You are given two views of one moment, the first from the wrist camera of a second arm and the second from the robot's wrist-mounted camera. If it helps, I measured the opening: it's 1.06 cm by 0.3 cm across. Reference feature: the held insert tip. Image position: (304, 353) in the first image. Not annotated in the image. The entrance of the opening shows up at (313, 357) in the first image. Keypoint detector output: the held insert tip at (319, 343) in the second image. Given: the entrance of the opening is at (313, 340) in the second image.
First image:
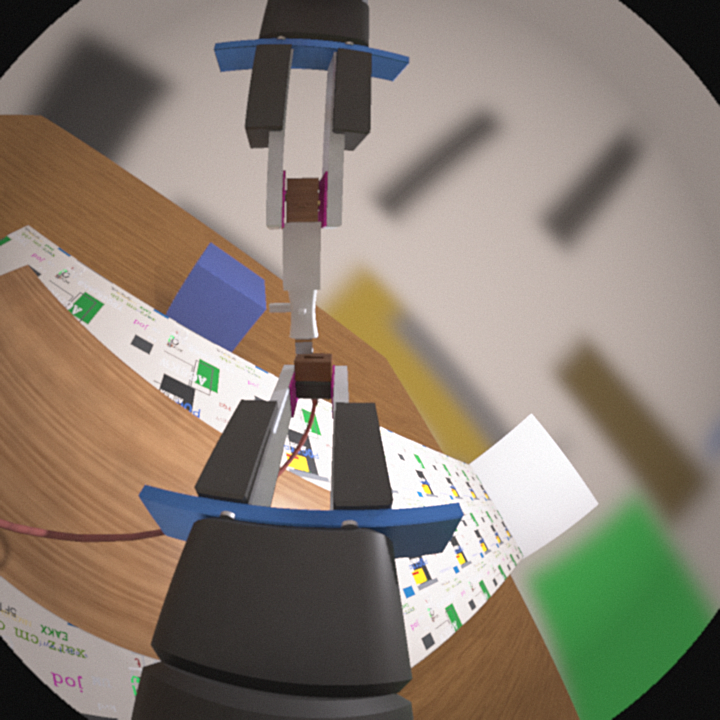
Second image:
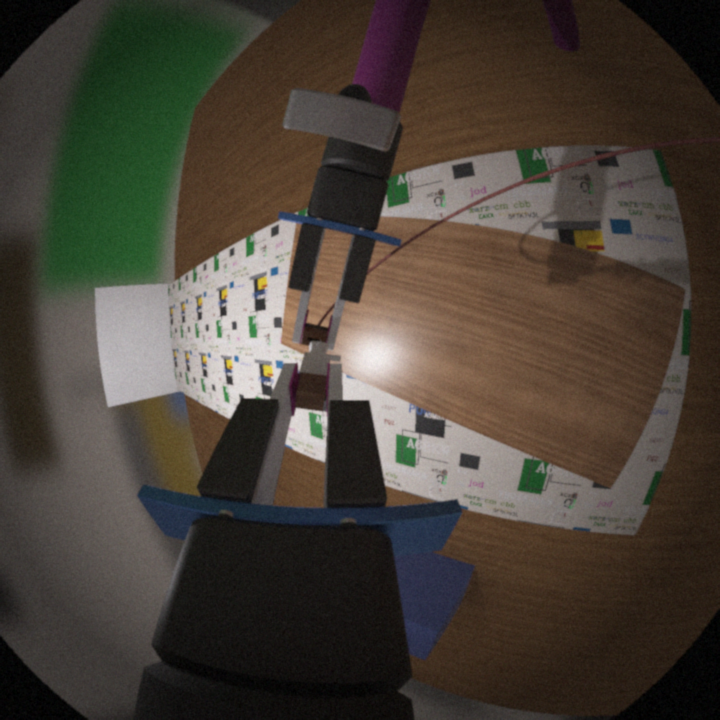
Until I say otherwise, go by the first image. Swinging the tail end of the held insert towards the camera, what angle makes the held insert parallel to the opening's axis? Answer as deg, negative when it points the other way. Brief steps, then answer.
If it were straight, the held insert would be seen about 69° from end-on
It's seen about 67° from end-on
Its tail end leans 69 - 67 = 2° closer to the camera, so its tip points farther from the camera
Final answer: -2
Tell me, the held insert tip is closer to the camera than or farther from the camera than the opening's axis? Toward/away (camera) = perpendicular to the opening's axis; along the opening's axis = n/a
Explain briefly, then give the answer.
The first image: tip at (304, 353), opening at (313, 357)
The second image: tip at (319, 343), opening at (313, 340)
Let g be the gap along the axis, d the offset away from the first image's camera, and s the offset to the right in the first image
s ≈ -5.0 mm
In the first image it looks 2.2 mm out along the axis: 0.93 g + 0.38 d + 0.01 s = 2.2
In the second image it looks 1.5 mm out along the axis: 0.36 g + 0.92 d + 0.13 s = 1.5
Solving: g = 1.7 mm, d = 1.7 mm
Final answer: farther
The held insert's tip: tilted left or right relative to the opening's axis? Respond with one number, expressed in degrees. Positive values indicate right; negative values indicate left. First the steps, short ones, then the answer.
Tip at (304, 353)
50 mm back along its center line: (302, 259)
If it were straight, that would be at (302, 259)
The difference has a component of 0.3 px left
At about 2.02 px/mm, that's 0.3 / 2.02 = 0.1 mm
Its tail end leans asin(0.1 / 50) = 0° that way
Final answer: 0
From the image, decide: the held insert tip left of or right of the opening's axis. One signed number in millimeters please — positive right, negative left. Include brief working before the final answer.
Tip at (304, 353), opening at (313, 357)
Gap along the axis ≈ 1.7 mm
Pushed straight in, it lands at (304, 356)
Its miss has a component of 9.2 px left
Scale that way ≈ 1.84 px/mm
Offset = 9.2 / 1.84 = 5.0 mm
Final answer: -5.0
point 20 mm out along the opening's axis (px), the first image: (312, 321)
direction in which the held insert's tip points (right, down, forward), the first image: [-0.03, 0.92, 0.40]
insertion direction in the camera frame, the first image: [-0.03, 0.92, 0.38]
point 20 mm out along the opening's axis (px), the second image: (311, 349)
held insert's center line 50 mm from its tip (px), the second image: (315, 369)
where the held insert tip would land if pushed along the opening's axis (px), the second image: (319, 342)
